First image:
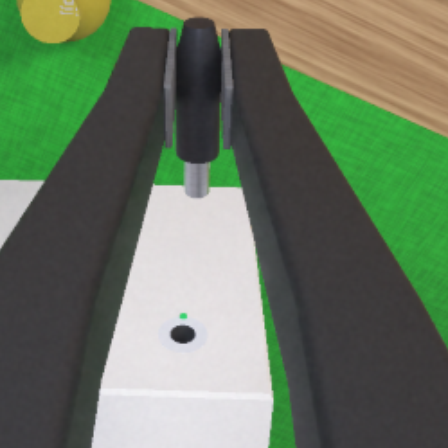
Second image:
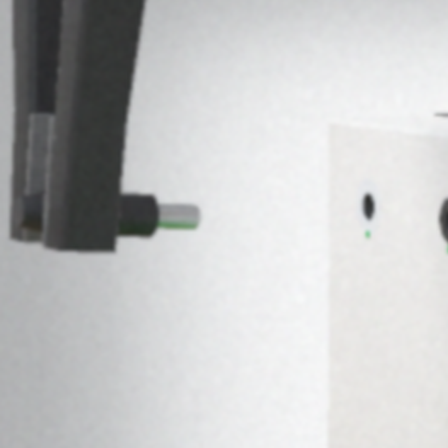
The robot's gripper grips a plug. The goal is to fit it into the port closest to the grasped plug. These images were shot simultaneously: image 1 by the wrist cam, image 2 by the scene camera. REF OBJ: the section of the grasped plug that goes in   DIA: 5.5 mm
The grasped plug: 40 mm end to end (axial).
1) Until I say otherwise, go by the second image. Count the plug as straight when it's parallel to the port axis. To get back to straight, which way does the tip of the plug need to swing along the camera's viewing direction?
Toward the camera
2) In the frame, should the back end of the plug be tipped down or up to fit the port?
down
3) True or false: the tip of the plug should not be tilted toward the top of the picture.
False
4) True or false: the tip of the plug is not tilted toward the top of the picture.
True
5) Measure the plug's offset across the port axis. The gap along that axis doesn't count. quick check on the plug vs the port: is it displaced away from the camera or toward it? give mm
away from the camera, 2 mm
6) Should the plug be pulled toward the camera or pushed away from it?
pulled
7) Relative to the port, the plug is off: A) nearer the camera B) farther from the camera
B
